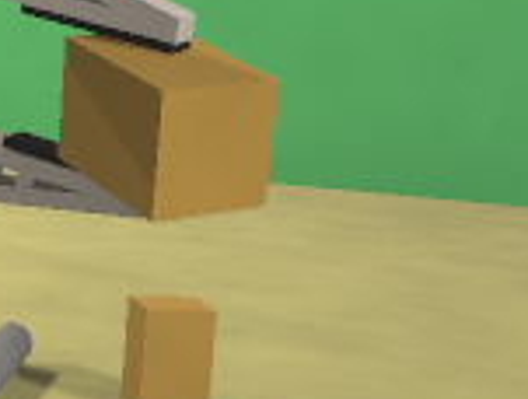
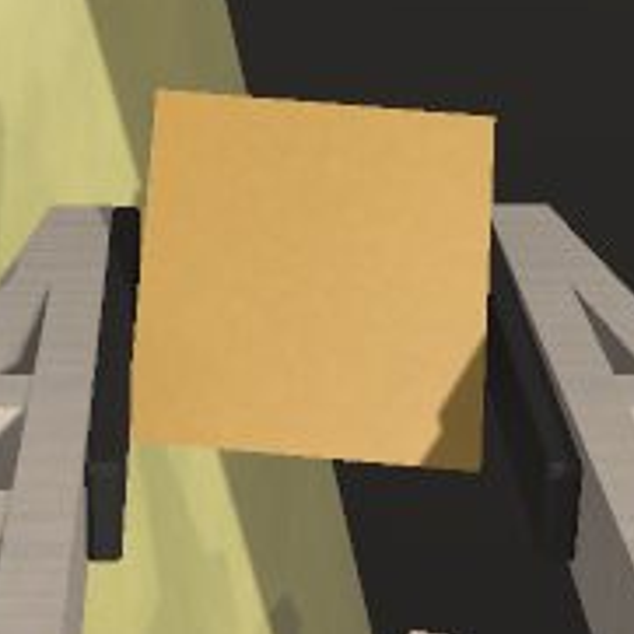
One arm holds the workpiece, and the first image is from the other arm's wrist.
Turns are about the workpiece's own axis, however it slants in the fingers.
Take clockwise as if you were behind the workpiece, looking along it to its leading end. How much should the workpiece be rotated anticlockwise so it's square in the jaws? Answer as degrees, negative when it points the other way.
5
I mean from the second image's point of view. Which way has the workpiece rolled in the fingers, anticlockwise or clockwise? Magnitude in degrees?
5° clockwise
